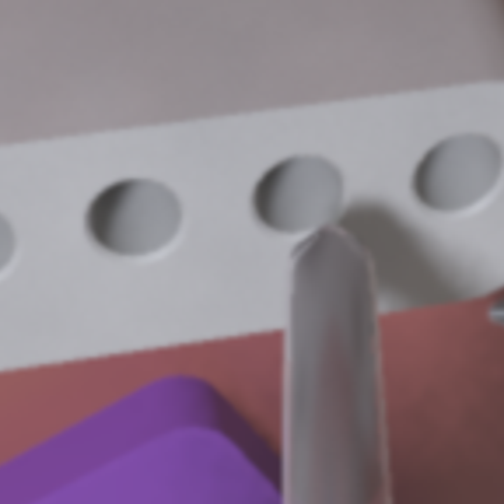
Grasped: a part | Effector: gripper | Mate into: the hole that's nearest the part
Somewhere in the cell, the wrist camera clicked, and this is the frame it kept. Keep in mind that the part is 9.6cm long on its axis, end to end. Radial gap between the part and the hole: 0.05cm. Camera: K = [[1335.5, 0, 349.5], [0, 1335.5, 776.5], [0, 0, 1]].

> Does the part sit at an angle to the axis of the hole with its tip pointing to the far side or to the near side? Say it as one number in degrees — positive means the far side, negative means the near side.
15.8

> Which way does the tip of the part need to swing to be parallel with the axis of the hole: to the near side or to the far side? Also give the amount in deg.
15.8° to the near side

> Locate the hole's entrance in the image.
(300, 199)

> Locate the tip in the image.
(329, 233)

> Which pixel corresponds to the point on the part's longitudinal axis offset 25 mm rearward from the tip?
(332, 335)

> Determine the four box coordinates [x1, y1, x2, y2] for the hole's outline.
[255, 159, 344, 237]

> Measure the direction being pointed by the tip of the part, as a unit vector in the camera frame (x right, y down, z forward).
[-0.03, -0.76, 0.64]

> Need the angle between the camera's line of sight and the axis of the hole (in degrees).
41.1

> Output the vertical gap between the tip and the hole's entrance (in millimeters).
7.6

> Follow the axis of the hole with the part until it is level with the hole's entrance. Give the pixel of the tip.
(317, 194)

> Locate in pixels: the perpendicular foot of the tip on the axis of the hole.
(311, 238)

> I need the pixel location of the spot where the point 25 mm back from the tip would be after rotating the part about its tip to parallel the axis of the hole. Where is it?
(370, 371)
